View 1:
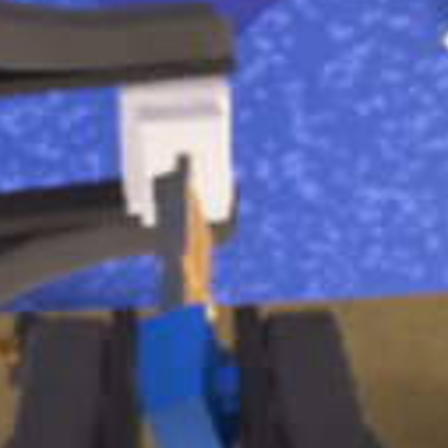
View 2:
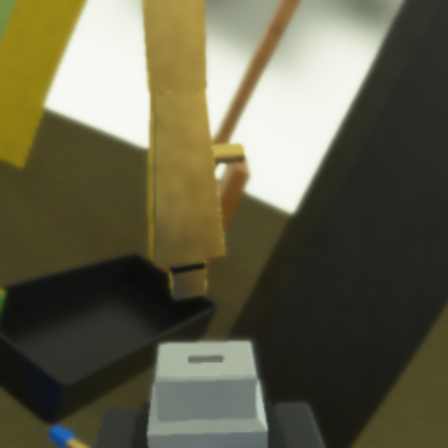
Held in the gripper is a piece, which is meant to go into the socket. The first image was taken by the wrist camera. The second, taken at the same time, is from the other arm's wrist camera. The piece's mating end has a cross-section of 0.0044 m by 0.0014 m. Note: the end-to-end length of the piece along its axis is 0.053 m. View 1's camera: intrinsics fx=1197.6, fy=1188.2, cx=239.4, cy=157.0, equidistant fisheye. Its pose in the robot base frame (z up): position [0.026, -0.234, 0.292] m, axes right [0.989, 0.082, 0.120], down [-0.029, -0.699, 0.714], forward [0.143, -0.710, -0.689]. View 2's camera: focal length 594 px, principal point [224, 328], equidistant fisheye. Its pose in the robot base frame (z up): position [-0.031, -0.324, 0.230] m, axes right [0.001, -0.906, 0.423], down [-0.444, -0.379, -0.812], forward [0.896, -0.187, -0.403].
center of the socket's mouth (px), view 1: [183, 171]
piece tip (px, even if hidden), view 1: [180, 189]
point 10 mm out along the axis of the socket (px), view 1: [192, 202]
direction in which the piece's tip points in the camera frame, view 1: [-0.05, -0.33, 0.94]
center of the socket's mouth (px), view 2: [205, 358]
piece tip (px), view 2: [189, 295]
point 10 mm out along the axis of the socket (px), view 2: [203, 290]
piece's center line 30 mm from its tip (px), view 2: [175, 54]
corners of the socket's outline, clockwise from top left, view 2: [187, 355], [223, 354], [223, 361], [186, 362]
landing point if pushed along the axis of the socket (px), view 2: [191, 363]
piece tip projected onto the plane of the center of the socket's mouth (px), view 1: [172, 158]
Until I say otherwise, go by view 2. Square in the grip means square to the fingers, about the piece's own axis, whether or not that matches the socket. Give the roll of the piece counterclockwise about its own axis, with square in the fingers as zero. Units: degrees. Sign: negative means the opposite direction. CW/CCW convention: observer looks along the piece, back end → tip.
+17.2
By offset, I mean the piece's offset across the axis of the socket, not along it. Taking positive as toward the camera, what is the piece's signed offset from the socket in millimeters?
+1.3 mm
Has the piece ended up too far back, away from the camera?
No
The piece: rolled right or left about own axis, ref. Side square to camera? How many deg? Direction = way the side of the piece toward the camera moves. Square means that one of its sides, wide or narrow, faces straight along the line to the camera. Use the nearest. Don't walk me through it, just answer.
right, 14.1°
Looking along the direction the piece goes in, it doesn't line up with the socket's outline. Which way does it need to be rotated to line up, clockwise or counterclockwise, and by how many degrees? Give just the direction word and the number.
clockwise 16.3
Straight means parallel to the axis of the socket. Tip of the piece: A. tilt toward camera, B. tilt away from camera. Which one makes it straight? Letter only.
A
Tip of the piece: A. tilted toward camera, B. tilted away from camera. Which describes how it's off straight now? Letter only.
B
